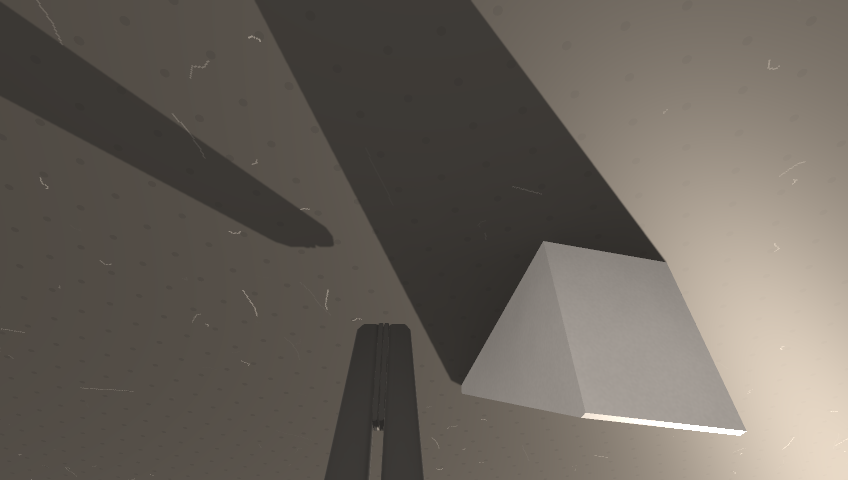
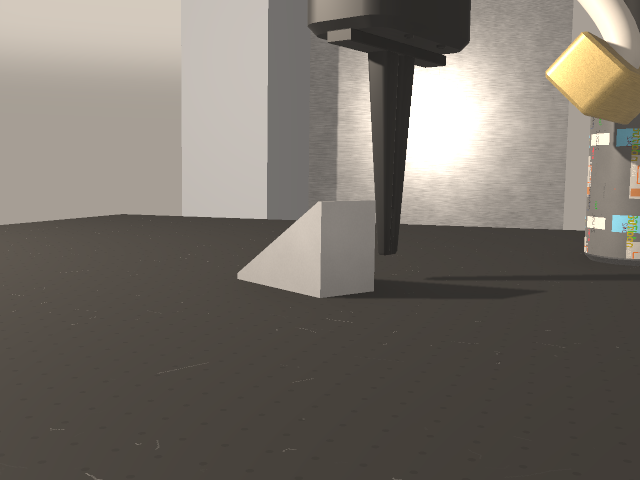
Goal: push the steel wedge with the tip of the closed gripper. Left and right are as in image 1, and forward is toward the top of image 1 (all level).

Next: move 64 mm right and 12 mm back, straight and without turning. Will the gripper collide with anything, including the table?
Yes

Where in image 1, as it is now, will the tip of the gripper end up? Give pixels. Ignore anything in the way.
(627, 354)

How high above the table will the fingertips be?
14 mm

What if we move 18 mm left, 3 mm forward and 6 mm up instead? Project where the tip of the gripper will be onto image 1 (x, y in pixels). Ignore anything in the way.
(307, 342)

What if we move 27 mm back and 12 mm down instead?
(391, 347)

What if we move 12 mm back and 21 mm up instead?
(382, 430)
